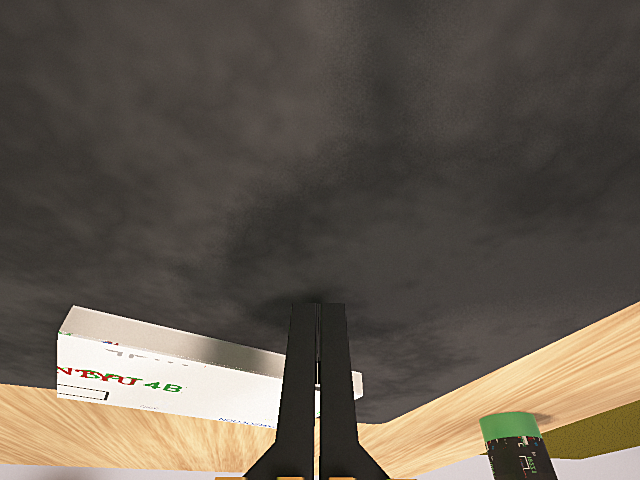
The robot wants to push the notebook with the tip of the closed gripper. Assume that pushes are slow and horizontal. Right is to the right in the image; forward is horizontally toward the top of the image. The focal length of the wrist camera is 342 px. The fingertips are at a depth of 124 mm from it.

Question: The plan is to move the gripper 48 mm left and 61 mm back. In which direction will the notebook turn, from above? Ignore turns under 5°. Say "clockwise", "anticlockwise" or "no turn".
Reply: no turn
